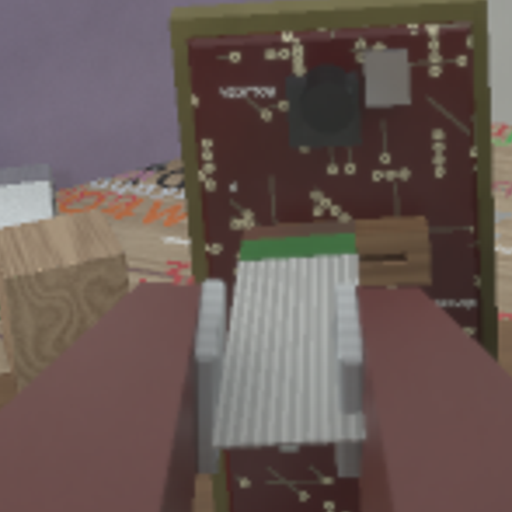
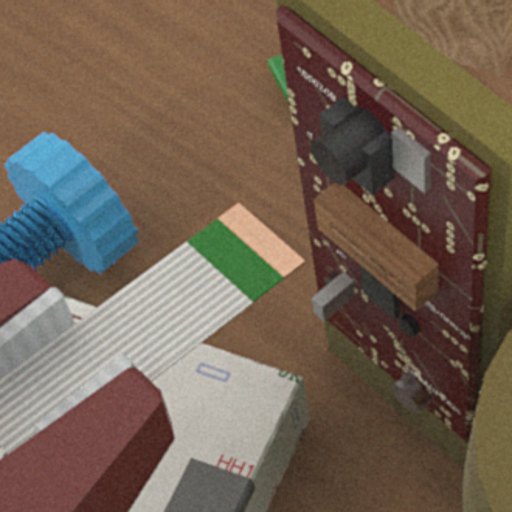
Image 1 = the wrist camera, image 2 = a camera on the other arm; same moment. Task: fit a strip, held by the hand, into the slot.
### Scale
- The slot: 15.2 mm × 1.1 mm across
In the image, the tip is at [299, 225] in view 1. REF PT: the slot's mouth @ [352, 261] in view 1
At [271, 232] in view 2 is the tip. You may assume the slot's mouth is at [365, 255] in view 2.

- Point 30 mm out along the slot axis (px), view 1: [362, 376]
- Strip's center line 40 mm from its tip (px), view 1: [291, 391]
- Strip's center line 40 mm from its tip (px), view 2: [50, 400]
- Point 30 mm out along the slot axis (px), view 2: [219, 376]
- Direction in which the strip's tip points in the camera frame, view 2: [0.70, -0.62, 0.34]
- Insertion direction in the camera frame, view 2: [0.69, -0.65, 0.33]
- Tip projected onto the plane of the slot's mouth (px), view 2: [329, 186]
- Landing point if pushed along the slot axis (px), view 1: [299, 190]
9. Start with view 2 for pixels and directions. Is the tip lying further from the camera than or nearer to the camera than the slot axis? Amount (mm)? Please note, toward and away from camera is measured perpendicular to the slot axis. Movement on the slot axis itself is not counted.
Nearer, 7 mm
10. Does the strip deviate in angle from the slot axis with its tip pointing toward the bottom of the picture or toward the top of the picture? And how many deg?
Down, 1.5°
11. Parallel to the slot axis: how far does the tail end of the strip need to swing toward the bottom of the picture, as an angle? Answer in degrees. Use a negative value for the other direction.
+1.5
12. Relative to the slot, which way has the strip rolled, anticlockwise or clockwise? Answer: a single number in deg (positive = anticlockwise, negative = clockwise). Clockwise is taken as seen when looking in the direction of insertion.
+1.7
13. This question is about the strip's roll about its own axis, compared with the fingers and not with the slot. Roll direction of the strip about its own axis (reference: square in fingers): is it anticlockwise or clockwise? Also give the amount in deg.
Anticlockwise, 6.1°
